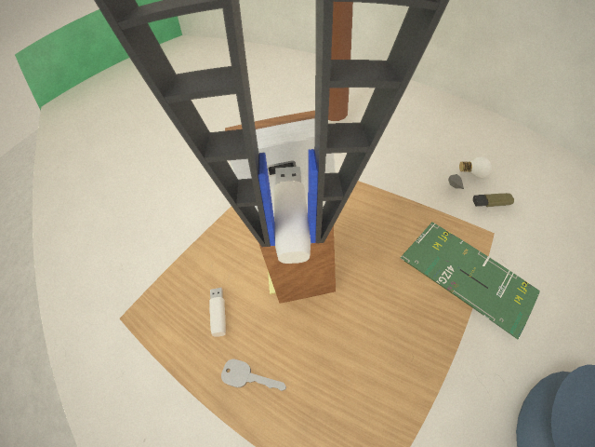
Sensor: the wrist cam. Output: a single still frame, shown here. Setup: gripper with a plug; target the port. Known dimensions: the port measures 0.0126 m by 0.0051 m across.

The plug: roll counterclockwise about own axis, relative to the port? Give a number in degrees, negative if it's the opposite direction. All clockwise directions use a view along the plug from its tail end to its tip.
-4
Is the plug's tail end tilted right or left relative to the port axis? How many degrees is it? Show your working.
Tip at (287, 170)
30 mm back along its center line: (291, 219)
If it were straight, that would be at (298, 212)
The difference has a component of 8.5 px left
At about 2.37 px/mm, that's 8.5 / 2.37 = 3.6 mm
Its tail end leans asin(3.6 / 30) = 7° that way, so its tip points right
Answer: 7 deg left
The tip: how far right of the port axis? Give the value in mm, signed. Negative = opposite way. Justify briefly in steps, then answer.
Tip at (287, 170), port at (281, 168)
Gap along the axis ≈ 1.9 mm
Pushed straight in, it lands at (287, 167)
Its miss has a component of 6.1 px right
Scale that way ≈ 2.03 px/mm
Offset = 6.1 / 2.03 = 3.0 mm
Answer: 3.0
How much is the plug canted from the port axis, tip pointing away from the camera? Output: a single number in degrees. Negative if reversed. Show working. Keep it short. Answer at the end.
If it were straight, the plug would be seen about 37° from end-on
It's seen about 44° from end-on
Its tail end leans 44 - 37 = 7° away from the camera, so its tip points towards the camera
Answer: -7
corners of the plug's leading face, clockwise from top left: (275, 167), (300, 166), (300, 172), (276, 174)
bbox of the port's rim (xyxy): [267, 162, 294, 175]
